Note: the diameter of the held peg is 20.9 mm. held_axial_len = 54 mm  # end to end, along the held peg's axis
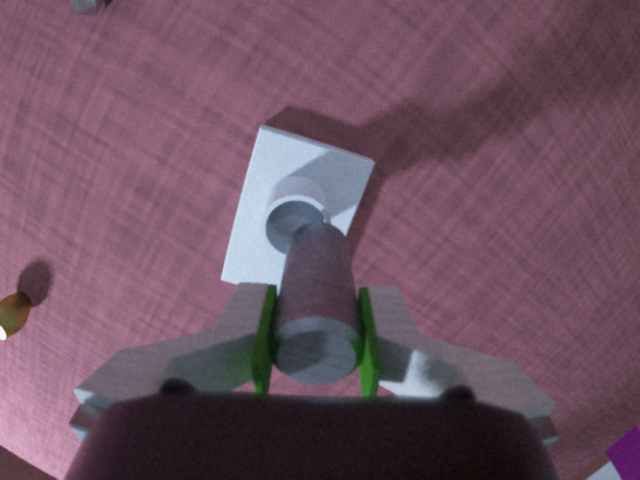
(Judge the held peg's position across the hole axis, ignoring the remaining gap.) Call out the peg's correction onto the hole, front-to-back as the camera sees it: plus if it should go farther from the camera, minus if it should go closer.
-6.3 mm
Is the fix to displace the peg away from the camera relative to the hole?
No
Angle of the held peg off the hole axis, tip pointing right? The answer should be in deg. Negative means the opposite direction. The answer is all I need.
4
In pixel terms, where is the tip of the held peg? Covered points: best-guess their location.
(318,247)
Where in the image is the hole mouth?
(295,229)
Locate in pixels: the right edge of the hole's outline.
(326,226)
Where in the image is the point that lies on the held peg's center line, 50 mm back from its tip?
(316,347)
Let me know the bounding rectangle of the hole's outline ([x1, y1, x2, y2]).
[265, 200, 326, 256]
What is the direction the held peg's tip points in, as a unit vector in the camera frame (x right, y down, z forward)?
[0.00, -0.43, 0.90]
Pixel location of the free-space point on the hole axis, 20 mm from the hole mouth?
(296,257)
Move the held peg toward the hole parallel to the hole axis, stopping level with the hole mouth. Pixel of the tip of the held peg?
(317,244)
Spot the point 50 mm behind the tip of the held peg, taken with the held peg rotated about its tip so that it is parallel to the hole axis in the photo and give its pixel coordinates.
(332,349)
